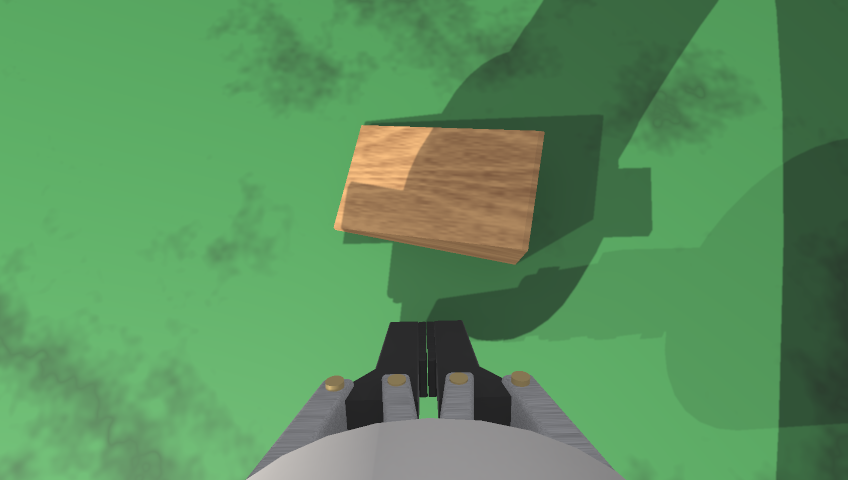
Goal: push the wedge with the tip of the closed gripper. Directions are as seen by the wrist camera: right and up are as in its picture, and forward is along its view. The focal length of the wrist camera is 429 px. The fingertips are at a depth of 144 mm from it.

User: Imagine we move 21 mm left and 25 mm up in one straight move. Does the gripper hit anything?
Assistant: No

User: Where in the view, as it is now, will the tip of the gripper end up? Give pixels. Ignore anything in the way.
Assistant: (364, 262)
